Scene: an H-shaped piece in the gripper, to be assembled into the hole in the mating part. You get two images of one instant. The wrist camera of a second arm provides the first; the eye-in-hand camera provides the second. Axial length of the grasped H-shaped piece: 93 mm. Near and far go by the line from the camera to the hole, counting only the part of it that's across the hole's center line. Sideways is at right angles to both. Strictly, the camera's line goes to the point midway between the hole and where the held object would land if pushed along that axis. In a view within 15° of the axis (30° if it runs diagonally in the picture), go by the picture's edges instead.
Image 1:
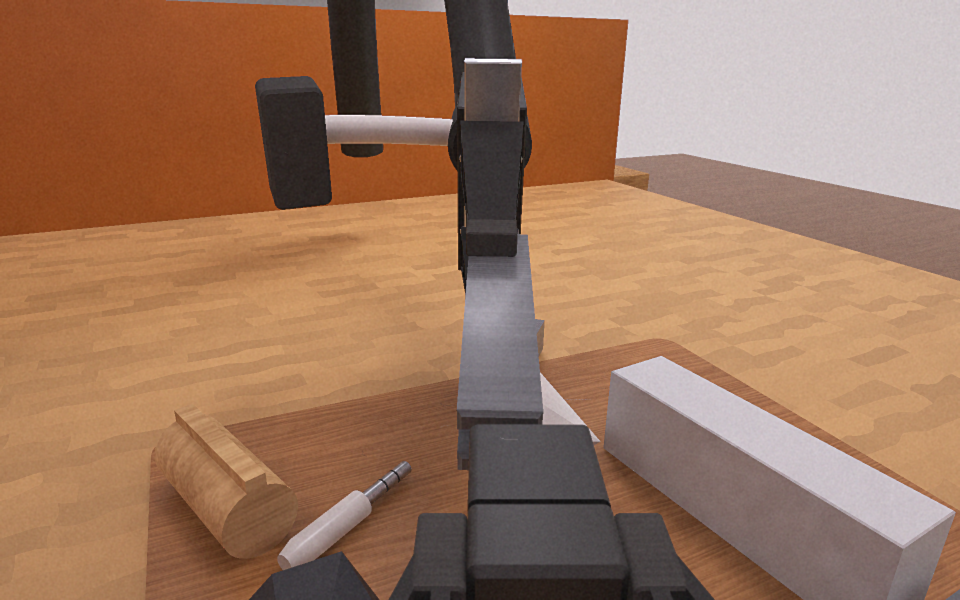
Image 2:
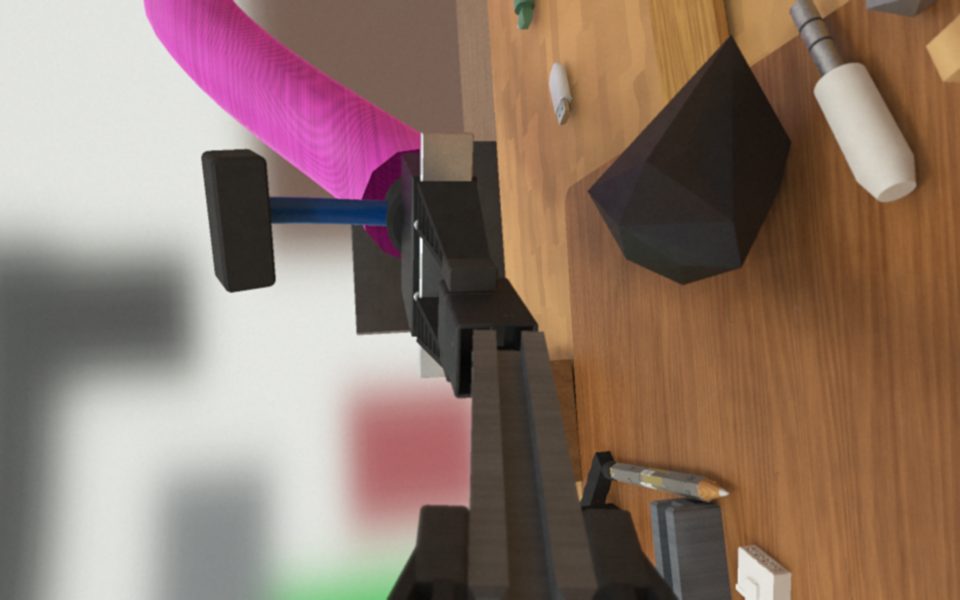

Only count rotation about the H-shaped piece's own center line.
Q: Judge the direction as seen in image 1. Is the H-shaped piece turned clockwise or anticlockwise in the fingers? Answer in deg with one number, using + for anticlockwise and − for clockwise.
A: 0
